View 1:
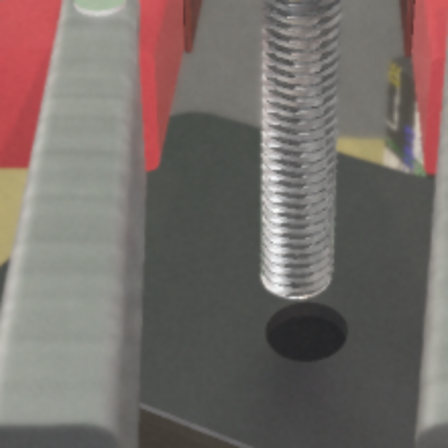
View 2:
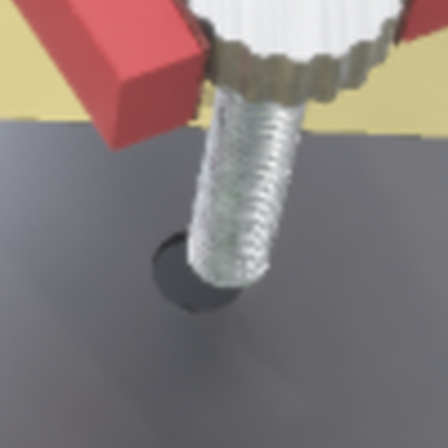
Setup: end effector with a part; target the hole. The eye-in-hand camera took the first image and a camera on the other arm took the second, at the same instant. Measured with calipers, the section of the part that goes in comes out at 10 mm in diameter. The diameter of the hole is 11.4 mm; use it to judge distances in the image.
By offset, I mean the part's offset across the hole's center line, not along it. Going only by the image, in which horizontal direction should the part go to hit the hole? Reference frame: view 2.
Leftward

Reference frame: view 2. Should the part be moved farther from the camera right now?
Yes

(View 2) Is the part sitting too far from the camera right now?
No
